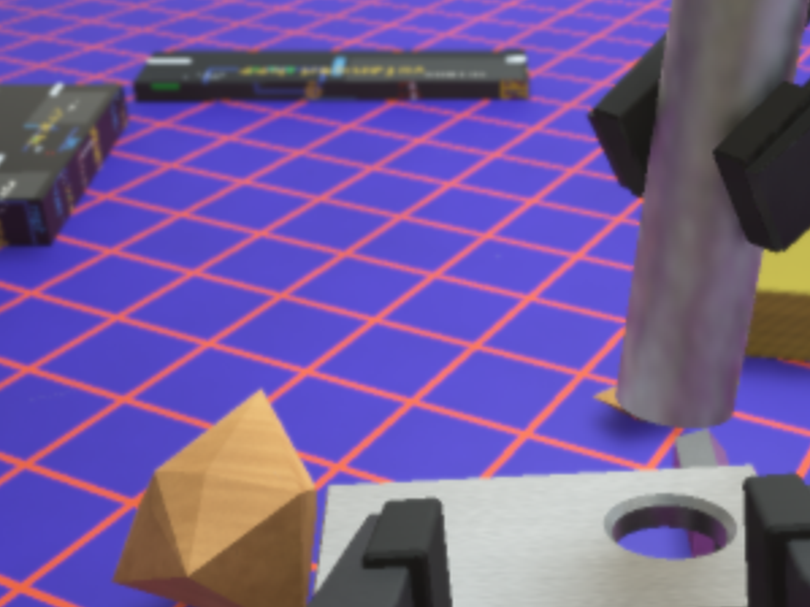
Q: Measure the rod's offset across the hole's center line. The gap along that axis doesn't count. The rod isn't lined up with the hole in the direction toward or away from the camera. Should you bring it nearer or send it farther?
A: Farther
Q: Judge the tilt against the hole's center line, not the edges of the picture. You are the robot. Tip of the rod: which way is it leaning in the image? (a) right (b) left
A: b
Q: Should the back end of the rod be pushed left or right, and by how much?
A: Left, 7°
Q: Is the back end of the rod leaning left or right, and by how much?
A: Right, 7°
